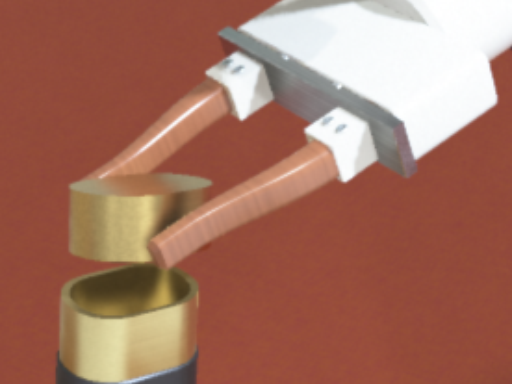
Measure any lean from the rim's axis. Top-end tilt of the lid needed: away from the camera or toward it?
The top end needs tilting 15° toward the camera.
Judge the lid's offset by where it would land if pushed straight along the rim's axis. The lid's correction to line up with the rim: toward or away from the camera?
Toward
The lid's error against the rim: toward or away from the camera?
Away
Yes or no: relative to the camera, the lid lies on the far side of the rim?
Yes
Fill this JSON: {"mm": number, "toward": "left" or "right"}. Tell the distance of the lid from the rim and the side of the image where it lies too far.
{"mm": 3, "toward": "right"}
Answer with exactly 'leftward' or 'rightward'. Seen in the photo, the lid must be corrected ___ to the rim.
leftward
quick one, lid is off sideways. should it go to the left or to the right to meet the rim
to the left
